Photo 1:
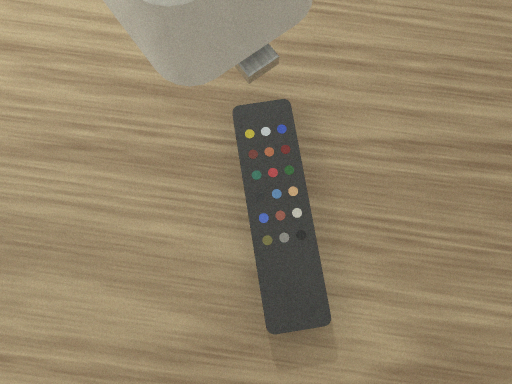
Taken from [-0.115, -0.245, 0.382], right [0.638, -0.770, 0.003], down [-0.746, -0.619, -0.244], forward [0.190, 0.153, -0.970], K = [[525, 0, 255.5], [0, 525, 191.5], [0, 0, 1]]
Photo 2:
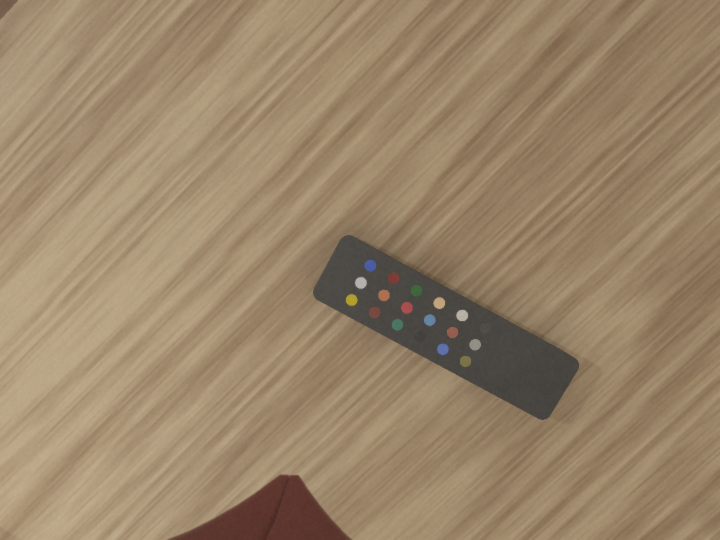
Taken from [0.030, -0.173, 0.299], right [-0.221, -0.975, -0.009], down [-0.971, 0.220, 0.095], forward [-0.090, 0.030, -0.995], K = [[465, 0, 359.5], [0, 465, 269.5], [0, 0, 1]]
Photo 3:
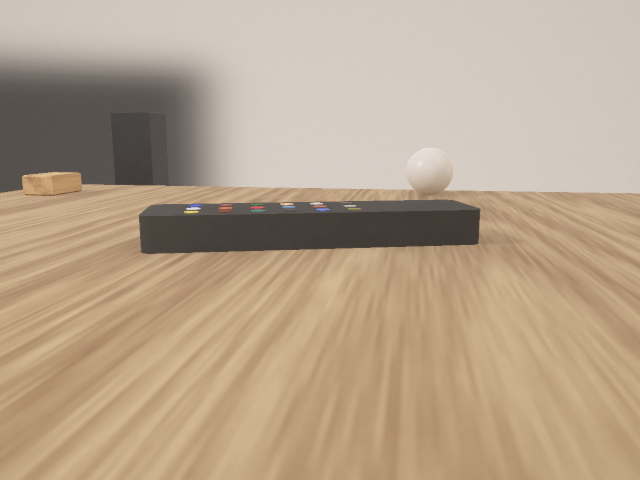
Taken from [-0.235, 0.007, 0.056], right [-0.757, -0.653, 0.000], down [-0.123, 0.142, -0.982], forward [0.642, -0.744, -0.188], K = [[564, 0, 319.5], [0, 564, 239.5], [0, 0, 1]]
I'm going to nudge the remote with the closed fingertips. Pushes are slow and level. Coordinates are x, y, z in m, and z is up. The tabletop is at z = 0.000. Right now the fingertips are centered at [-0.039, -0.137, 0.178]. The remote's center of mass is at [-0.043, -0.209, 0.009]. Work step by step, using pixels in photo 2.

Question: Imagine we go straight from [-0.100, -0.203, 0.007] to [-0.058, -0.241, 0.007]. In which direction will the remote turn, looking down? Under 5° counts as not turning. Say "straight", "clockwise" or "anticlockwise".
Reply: Center of mass: [444, 326]
Path: [453, 411] to [497, 336]
Looking along the push, its line passes 0.033 m right of the center of mass.
Pushing on the right turns it counterclockwise.
Answer: anticlockwise
